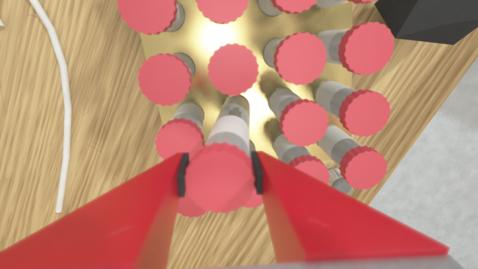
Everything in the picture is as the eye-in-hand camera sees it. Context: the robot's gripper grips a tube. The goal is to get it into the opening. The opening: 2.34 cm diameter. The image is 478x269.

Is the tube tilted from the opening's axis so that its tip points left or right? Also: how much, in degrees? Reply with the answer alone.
Right, 7.0 deg
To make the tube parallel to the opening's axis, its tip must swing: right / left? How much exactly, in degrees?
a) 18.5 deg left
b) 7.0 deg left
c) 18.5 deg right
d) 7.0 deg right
b
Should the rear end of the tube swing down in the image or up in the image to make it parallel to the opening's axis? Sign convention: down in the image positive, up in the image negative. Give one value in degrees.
0.0
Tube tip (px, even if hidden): (236, 109)
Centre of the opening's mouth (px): (235, 108)
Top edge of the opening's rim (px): (235, 94)
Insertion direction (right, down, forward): [-0.07, -0.34, 0.94]
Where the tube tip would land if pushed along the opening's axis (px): (235, 107)
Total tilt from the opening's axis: 7.0 deg
